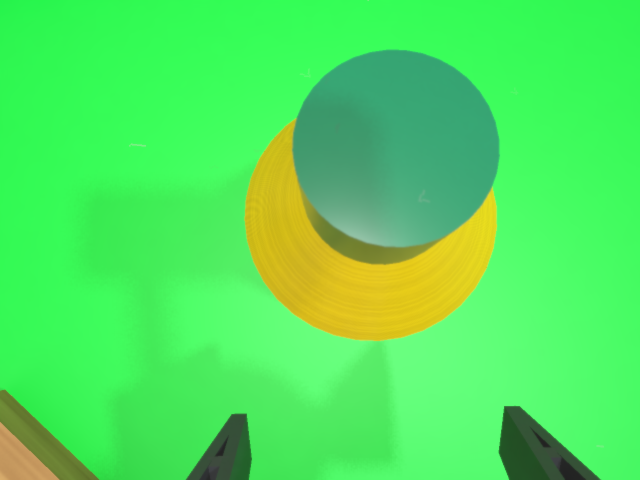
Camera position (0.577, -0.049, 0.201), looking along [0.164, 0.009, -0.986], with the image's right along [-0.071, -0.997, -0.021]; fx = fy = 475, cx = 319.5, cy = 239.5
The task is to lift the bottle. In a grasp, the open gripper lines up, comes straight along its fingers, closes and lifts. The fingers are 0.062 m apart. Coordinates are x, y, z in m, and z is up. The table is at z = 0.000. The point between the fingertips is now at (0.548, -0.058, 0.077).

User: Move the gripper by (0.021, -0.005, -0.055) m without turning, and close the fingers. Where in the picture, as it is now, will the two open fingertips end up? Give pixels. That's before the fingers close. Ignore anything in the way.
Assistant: (285, 339) and (454, 334)

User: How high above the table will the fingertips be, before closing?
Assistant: 0.022 m

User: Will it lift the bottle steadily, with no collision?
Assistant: No

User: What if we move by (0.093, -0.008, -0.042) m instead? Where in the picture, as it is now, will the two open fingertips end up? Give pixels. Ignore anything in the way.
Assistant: (278, 140) and (448, 134)

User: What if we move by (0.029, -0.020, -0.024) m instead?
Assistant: (323, 312) and (526, 305)
